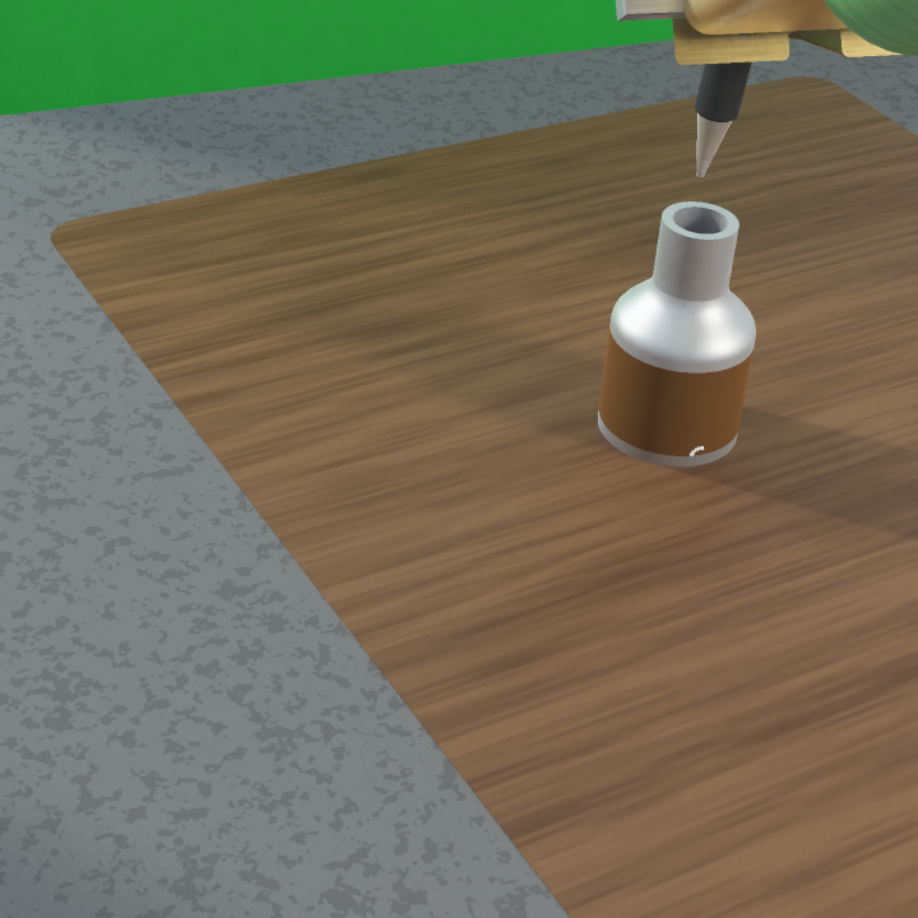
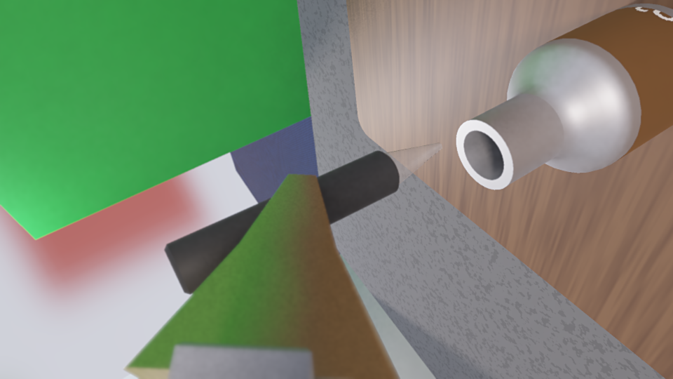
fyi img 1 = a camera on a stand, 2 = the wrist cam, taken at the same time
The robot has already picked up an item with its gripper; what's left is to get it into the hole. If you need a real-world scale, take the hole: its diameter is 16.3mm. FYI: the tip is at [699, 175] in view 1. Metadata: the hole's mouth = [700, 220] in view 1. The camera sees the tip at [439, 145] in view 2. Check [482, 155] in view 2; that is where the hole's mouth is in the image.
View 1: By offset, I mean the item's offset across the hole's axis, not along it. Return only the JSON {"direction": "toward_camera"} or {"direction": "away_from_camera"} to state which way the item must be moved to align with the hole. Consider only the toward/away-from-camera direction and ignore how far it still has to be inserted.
{"direction": "toward_camera"}
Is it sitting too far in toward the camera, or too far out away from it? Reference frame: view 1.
Too far out away from it
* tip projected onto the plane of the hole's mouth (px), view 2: [464, 132]
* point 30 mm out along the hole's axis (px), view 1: [715, 126]
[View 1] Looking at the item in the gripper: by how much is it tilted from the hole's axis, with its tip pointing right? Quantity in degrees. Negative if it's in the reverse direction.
-5
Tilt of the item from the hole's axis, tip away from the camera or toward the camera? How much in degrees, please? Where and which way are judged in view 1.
toward, 2 degrees
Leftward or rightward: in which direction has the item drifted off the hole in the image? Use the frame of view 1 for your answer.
Leftward
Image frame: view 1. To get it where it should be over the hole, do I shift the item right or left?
right
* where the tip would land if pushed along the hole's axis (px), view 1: [695, 205]
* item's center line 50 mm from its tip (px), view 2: [292, 215]
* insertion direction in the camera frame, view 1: [-0.07, 0.81, 0.58]
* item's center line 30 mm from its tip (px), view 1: [723, 80]
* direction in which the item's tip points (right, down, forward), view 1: [-0.15, 0.81, 0.56]
